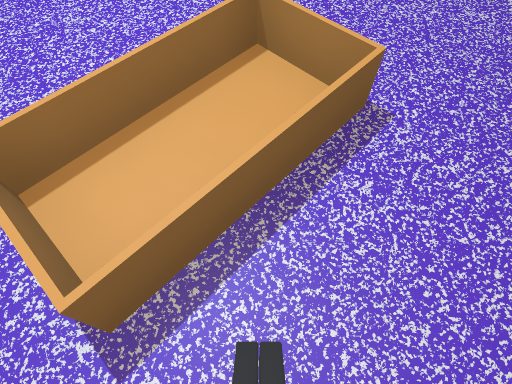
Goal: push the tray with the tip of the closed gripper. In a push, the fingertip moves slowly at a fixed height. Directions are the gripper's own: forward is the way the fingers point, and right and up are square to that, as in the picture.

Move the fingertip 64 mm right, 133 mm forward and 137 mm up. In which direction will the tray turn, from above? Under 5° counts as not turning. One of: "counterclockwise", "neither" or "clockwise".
counterclockwise

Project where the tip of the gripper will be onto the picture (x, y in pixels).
[354, 44]

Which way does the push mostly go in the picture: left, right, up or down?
up

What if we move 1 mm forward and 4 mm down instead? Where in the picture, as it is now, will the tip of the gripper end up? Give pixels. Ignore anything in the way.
[258, 365]

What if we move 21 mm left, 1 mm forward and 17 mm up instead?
[202, 317]

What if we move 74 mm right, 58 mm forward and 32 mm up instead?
[401, 229]
